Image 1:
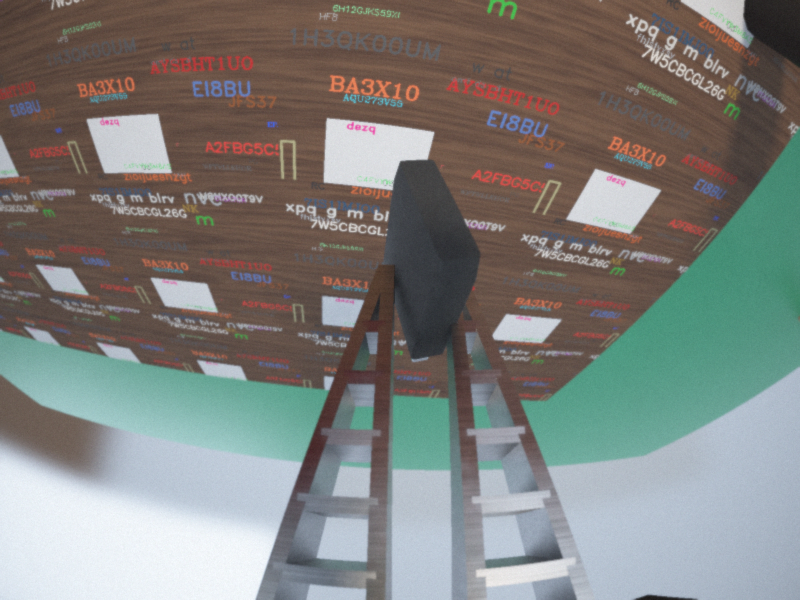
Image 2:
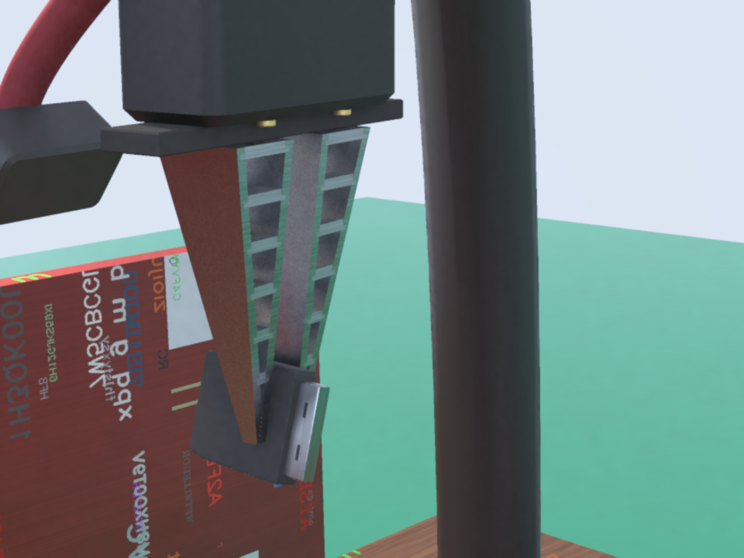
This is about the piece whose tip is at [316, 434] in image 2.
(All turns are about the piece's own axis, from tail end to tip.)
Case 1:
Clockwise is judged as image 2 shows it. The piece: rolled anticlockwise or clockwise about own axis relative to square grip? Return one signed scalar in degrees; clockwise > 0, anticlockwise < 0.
15

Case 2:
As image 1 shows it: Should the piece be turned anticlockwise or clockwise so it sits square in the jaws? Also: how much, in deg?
clockwise, 15°
